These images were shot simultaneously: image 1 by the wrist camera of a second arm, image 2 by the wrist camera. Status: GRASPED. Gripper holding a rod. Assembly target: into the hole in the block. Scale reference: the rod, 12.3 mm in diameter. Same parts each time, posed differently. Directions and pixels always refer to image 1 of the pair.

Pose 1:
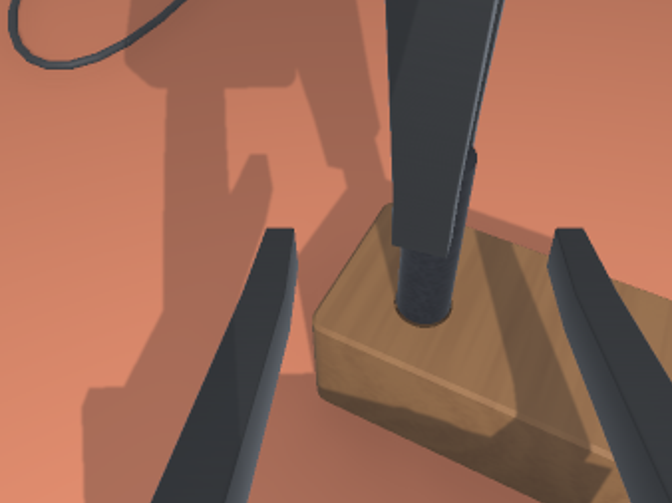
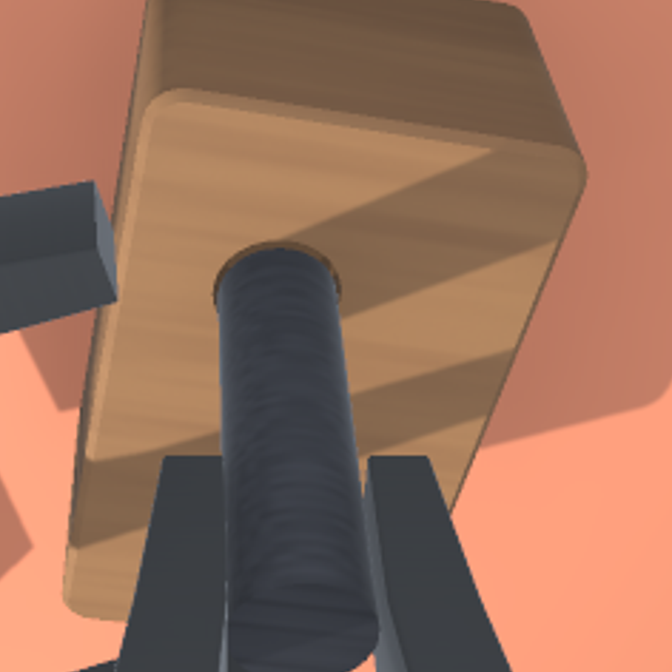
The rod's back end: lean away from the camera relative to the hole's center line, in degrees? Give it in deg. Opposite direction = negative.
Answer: 0
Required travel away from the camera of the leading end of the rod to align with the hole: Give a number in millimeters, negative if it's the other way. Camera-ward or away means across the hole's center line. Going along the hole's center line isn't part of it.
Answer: 0.0
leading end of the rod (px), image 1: (423, 301)
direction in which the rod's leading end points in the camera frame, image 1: [-0.03, 0.70, 0.71]

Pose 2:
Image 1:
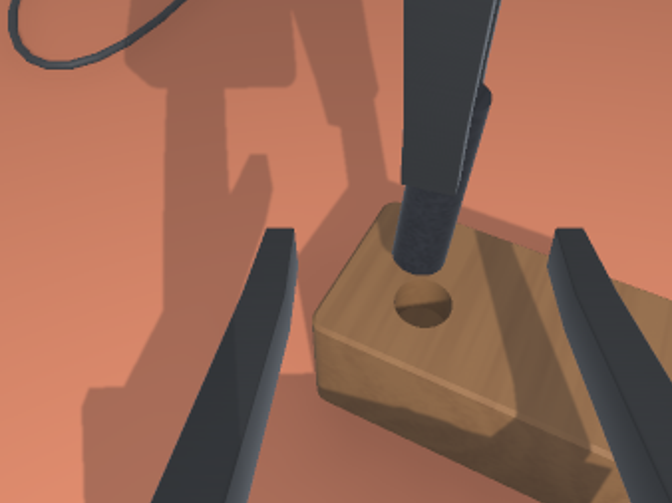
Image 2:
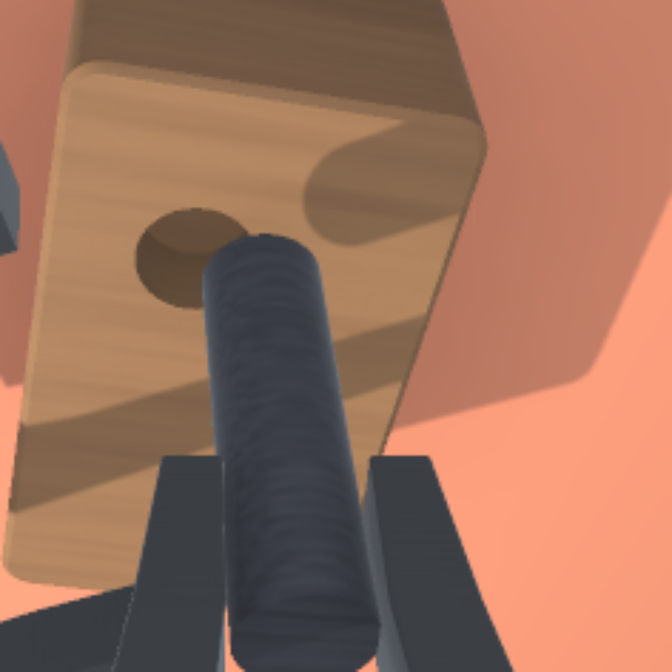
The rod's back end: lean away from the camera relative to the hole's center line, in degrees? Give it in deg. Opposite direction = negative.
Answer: 2
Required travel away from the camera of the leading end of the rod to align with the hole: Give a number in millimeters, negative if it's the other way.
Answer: -7.0
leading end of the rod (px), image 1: (418, 254)
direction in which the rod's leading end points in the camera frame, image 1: [-0.12, 0.72, 0.69]

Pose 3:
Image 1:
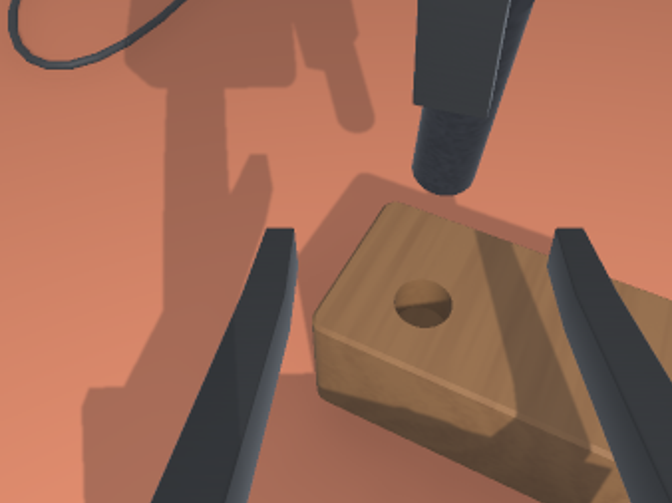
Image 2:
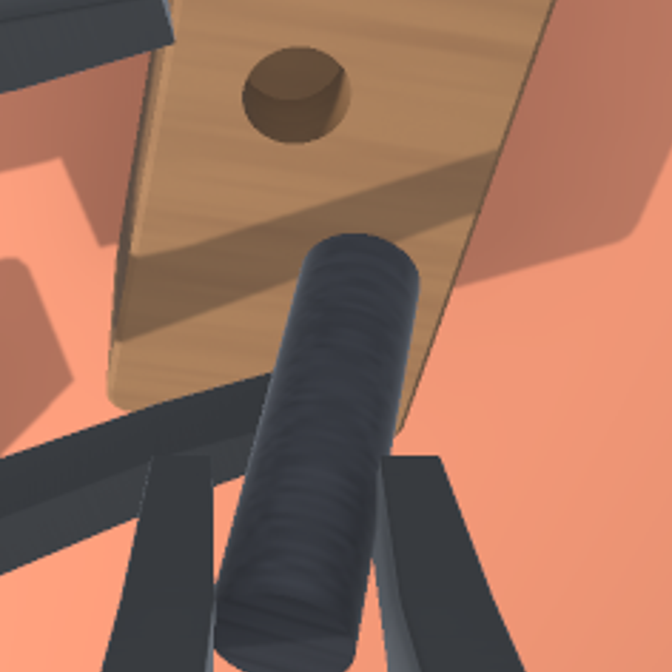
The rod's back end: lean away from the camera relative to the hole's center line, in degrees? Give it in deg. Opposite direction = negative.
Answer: -13
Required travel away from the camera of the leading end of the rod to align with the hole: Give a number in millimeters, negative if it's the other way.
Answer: -4.3
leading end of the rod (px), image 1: (443, 168)
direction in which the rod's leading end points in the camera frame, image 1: [-0.05, 0.51, 0.86]
